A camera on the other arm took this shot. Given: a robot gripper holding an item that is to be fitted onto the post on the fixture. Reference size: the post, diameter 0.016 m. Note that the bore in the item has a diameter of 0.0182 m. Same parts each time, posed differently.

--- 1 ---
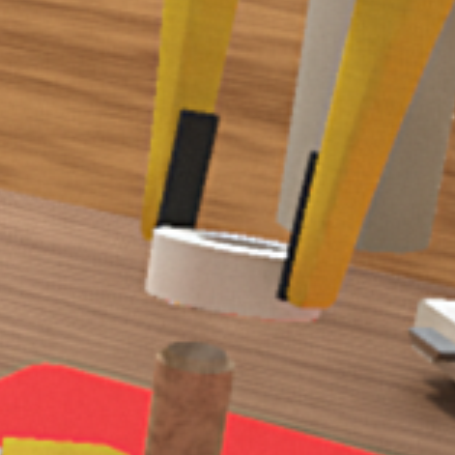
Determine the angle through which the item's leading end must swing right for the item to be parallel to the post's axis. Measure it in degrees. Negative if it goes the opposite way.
1

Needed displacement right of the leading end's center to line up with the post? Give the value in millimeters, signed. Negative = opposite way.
-5.7

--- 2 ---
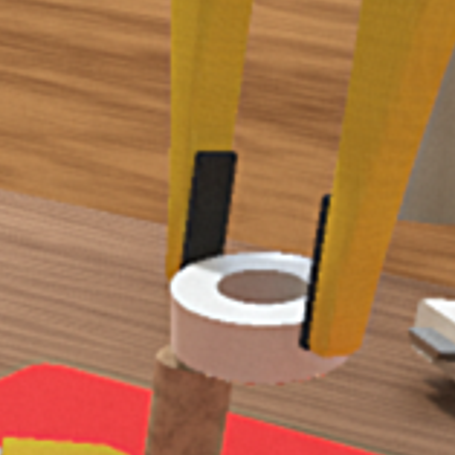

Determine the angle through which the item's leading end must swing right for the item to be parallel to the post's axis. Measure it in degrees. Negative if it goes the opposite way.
-7

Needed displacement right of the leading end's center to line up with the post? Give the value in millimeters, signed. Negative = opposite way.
-12.5

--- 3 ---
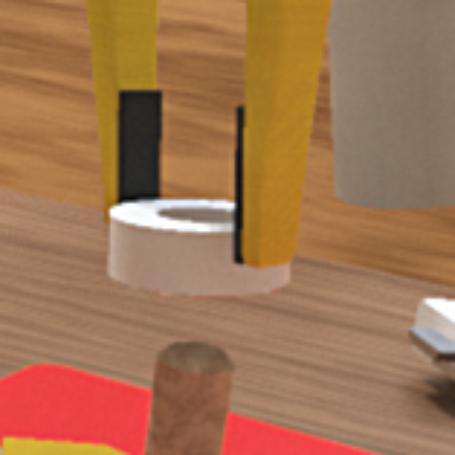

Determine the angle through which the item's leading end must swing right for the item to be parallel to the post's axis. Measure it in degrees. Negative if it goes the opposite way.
-5

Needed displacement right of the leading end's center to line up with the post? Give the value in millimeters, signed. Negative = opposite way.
1.6

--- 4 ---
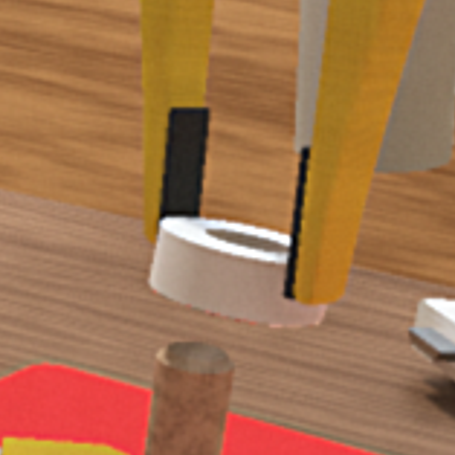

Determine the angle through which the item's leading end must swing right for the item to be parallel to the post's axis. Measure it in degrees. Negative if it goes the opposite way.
4

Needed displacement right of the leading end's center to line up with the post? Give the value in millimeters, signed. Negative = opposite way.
-6.3

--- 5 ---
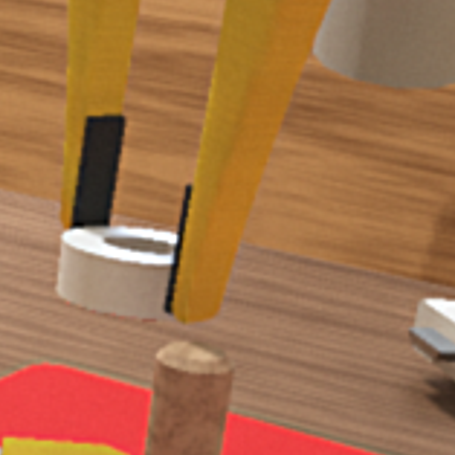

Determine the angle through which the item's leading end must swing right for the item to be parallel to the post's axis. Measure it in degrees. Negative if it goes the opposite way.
-1

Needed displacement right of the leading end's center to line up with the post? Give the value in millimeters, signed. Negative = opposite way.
13.9

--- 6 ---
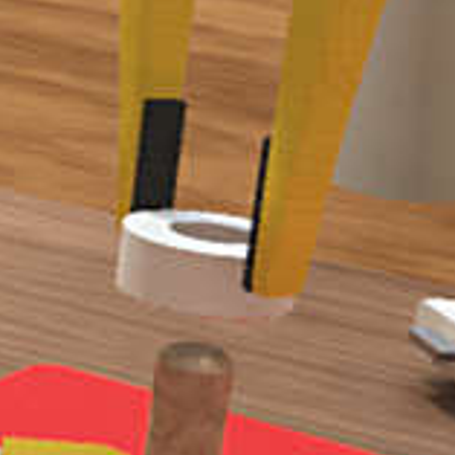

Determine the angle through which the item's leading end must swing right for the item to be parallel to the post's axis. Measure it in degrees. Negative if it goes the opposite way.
0

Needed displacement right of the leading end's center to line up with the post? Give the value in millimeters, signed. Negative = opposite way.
0.0
